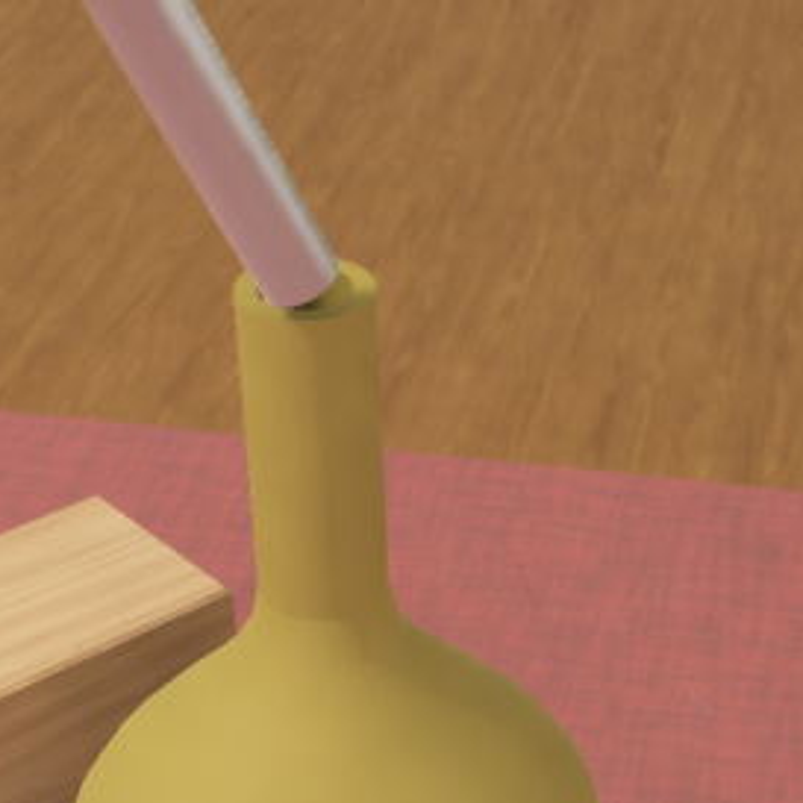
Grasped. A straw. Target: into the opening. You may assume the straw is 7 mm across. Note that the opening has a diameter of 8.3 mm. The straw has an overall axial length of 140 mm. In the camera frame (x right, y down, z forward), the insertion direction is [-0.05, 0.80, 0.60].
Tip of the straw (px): [300, 278]
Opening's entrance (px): [305, 287]
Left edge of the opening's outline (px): [256, 289]
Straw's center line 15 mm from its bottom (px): [217, 138]
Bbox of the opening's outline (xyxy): [256, 265, 353, 310]
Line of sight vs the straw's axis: 56 deg
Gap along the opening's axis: 3.4 mm
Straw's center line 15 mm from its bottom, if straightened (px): [289, 108]
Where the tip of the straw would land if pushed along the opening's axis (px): [302, 314]

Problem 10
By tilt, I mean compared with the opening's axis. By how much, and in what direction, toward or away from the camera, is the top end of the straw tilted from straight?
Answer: 10° toward the camera

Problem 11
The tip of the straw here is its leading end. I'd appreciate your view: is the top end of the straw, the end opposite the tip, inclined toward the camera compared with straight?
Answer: Yes

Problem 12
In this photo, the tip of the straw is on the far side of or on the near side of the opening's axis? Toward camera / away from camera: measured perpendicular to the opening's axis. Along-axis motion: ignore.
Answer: Near side
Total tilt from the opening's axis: 25 deg
